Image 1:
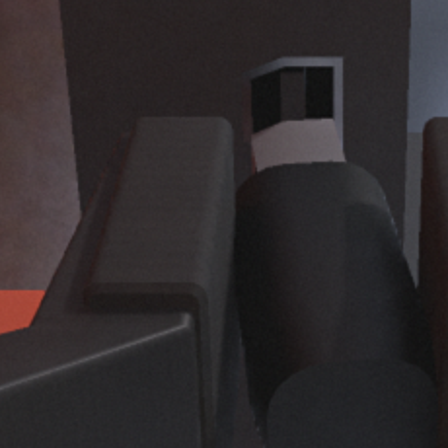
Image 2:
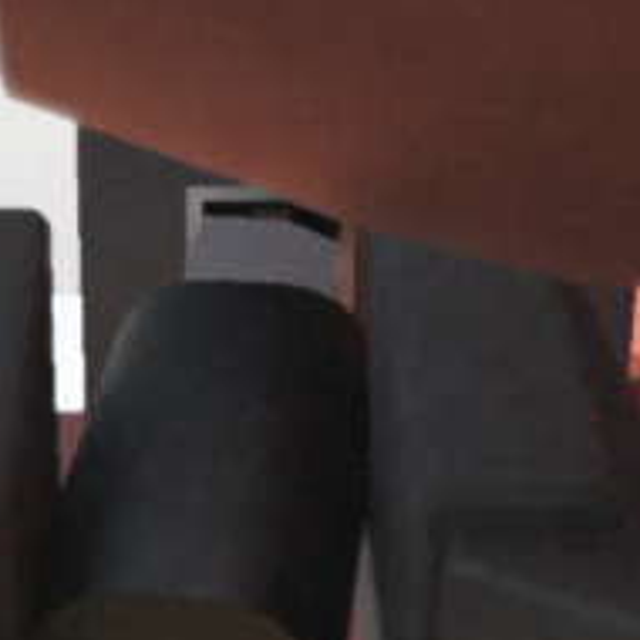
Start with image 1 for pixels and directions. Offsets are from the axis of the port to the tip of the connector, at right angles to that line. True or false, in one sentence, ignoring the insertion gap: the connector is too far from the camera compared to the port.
True, it is too far from the camera.

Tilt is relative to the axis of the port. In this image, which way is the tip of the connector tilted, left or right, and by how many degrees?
Left, 7.3 degrees

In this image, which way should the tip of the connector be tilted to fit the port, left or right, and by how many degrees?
Right, 7.3 degrees
